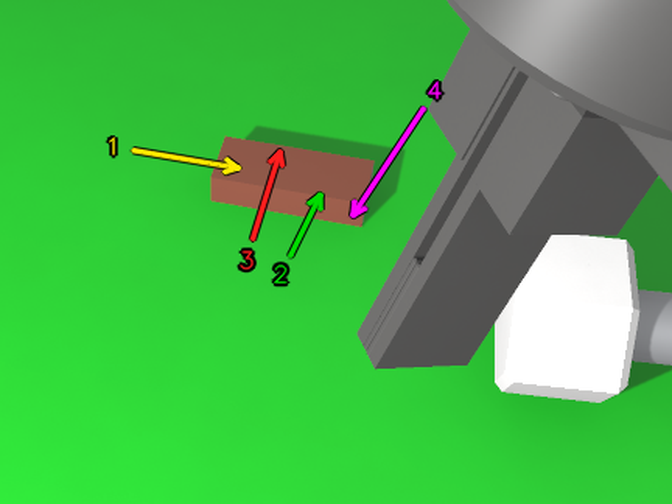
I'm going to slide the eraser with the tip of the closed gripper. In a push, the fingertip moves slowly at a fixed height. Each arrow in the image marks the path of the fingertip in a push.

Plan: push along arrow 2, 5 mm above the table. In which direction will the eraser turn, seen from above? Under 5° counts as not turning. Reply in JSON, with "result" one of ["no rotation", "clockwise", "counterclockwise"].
{"result": "counterclockwise"}
